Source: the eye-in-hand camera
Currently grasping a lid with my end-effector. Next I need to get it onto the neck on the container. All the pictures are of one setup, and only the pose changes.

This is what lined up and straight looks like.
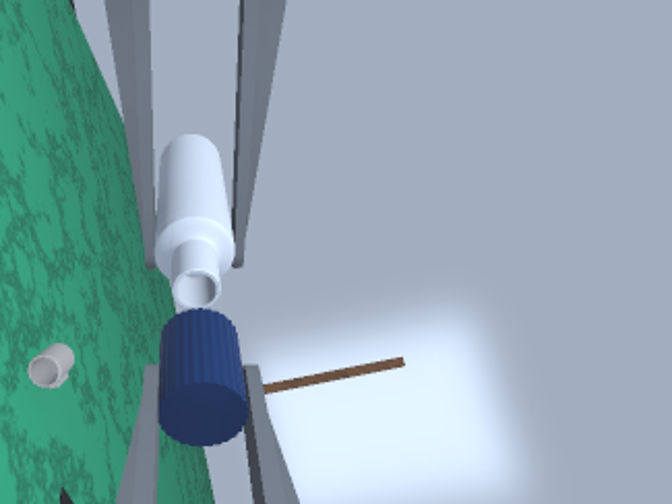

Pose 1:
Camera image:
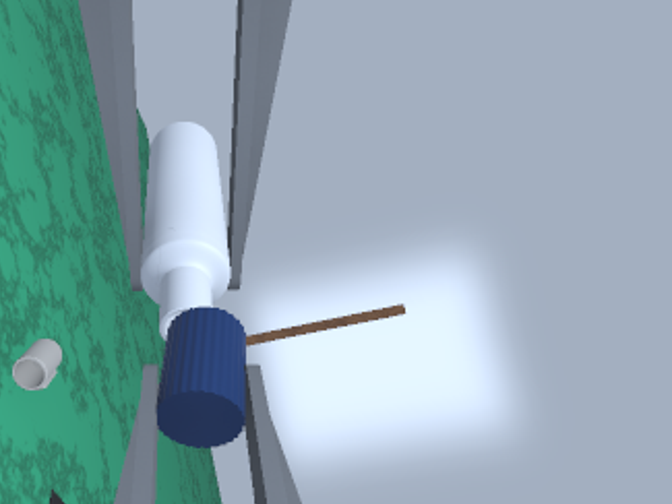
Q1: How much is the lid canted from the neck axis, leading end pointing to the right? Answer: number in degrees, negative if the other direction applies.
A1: 5

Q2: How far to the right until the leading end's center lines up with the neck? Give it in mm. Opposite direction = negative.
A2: -5
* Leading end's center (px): (206, 336)
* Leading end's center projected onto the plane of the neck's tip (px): (205, 329)
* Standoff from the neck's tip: 3 mm

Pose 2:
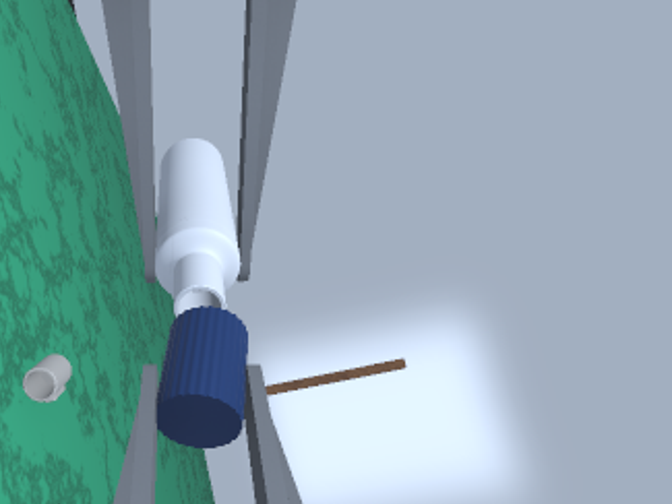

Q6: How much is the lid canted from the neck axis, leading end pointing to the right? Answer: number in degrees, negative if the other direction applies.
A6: 8

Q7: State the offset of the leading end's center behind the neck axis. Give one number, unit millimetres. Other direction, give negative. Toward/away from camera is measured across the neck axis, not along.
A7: 1

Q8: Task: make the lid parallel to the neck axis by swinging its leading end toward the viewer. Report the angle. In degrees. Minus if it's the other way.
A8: -8

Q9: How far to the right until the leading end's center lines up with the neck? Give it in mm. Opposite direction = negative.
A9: -2
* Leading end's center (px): (208, 335)
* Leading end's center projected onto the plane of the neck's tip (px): (206, 309)
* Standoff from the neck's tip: 12 mm

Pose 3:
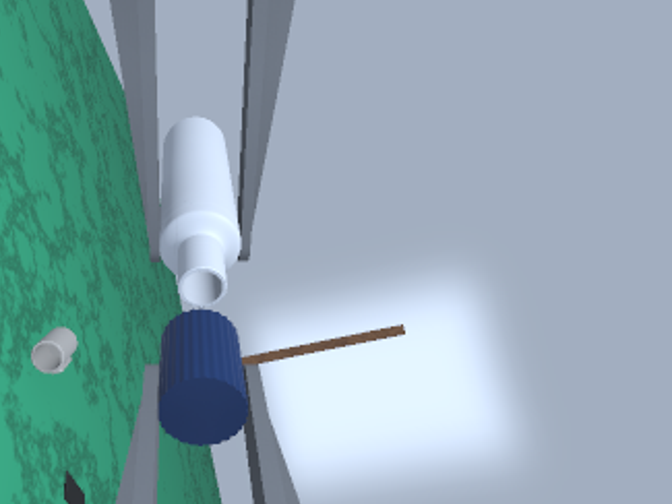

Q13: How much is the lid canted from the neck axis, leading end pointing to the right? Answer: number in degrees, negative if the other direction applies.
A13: 0

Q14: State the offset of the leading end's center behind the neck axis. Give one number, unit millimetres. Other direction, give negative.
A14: 1

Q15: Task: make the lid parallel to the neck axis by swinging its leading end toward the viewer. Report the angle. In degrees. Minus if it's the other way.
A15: 6

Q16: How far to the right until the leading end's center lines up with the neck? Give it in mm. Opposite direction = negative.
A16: 2
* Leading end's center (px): (199, 341)
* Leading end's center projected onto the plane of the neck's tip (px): (197, 290)
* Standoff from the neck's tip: 23 mm

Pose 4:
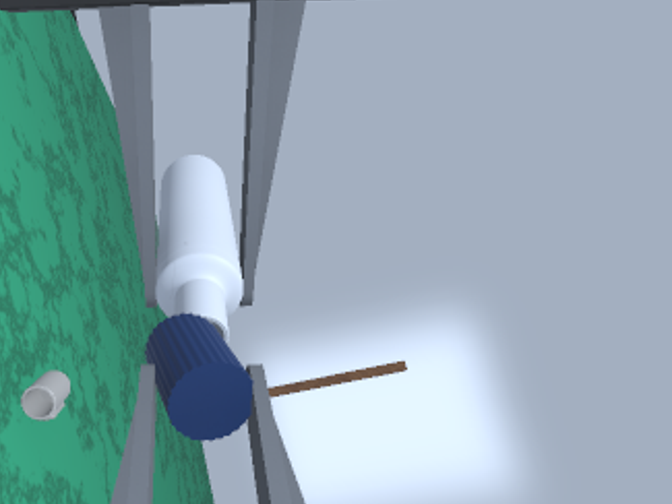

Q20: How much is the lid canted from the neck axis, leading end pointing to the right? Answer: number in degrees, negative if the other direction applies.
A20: -13

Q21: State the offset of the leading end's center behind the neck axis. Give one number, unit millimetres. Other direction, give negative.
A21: 1

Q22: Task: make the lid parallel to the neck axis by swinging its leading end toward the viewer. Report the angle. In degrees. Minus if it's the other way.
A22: 12

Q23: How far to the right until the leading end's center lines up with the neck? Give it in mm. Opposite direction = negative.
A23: 5
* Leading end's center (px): (182, 348)
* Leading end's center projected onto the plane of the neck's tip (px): (182, 341)
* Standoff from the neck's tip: 3 mm
